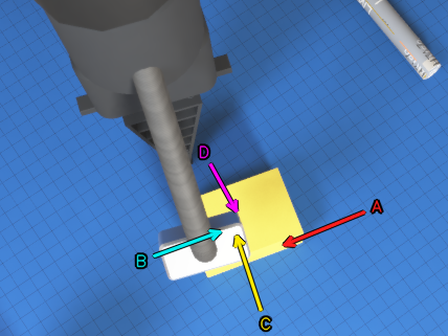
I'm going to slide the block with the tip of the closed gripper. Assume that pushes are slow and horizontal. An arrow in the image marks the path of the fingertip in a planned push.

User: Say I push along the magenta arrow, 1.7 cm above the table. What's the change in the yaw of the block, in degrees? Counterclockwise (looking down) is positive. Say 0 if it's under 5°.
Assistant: 0
